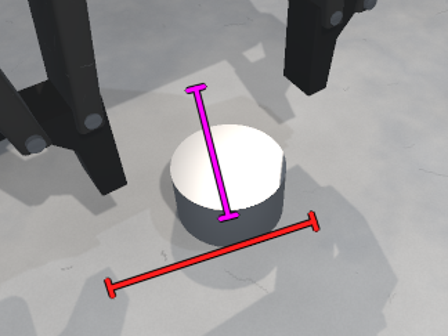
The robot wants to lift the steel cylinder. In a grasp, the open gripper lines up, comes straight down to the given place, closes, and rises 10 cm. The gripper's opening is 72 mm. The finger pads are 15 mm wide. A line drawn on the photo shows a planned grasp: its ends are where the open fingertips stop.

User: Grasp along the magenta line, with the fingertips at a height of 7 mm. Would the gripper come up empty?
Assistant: Yes
